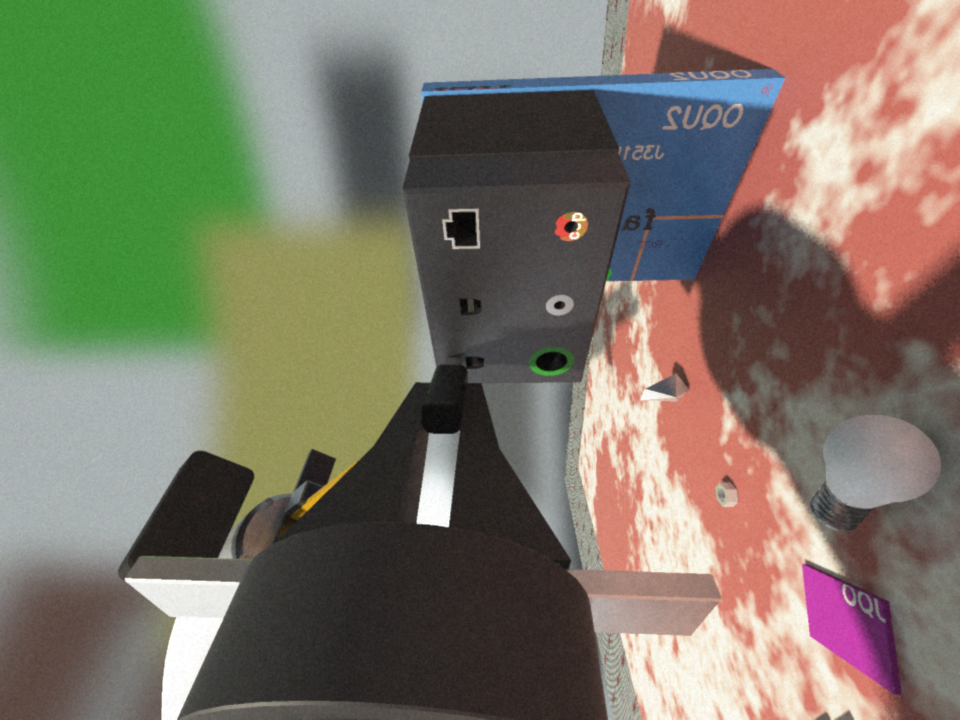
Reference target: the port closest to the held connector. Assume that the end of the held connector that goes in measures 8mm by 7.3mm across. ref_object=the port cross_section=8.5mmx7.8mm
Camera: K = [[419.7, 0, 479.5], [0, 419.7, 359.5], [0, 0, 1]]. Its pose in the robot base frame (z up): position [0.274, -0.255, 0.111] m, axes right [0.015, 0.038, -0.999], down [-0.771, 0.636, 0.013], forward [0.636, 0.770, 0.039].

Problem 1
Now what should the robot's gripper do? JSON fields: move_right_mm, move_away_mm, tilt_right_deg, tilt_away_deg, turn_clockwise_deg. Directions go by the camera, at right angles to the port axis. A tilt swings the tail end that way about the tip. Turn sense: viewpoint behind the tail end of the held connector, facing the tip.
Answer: {"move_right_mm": 8.5, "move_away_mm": -0.4, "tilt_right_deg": 3, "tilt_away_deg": 28, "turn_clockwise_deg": -1}
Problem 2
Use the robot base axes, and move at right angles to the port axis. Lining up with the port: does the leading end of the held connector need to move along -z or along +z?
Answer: -z
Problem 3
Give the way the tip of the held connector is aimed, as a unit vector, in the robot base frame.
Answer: [0.88, 0.48, -0.01]
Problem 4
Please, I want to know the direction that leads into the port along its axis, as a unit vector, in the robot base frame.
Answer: [1.00, 0.00, 0.00]
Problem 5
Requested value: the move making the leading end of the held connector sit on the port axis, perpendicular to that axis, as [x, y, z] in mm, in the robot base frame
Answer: [0.0, 0.4, -8.5]
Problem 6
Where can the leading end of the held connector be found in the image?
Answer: (454, 366)
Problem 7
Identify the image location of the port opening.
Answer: (474, 362)
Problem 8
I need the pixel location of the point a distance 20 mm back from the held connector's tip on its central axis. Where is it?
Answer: (449, 386)
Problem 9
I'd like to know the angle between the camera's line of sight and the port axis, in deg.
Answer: 51
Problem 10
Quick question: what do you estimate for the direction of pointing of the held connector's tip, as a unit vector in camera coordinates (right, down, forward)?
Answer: [0.04, -0.37, 0.93]
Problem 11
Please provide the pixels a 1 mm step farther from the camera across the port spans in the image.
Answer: 1.5
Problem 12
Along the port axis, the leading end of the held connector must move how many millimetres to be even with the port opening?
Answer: 2.0 mm
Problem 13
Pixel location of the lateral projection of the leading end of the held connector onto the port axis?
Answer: (474, 366)
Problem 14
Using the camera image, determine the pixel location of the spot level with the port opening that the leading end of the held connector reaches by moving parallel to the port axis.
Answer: (454, 362)
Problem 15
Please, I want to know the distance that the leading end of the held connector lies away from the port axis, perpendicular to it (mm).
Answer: 8.6
